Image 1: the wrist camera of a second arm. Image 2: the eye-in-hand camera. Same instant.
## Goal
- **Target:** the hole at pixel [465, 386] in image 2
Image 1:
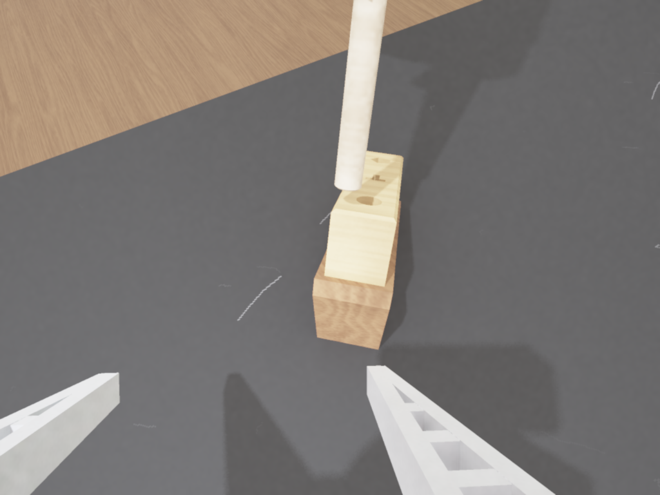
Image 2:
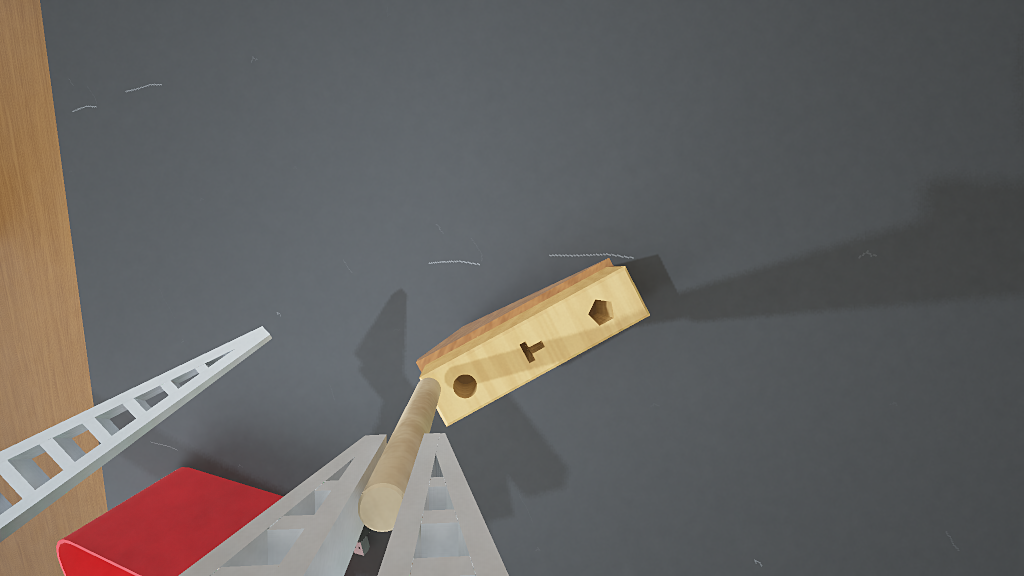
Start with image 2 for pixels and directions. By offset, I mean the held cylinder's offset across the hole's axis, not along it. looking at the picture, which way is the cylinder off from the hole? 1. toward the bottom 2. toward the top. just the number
2
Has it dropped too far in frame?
No
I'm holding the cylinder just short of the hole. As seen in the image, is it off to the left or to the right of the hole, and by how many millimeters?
To the left, 12 mm
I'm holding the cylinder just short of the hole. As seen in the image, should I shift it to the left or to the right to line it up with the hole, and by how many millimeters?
To the right, 12 mm
